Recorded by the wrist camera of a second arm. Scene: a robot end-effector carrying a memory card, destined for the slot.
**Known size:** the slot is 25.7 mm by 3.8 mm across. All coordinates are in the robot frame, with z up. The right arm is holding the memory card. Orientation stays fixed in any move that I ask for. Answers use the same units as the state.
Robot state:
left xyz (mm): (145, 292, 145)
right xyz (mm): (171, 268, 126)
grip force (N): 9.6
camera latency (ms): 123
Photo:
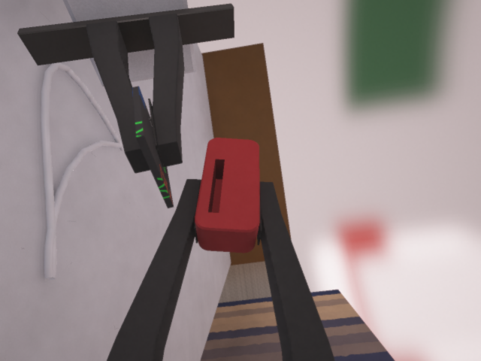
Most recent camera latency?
123 ms
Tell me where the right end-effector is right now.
(171, 268, 126)
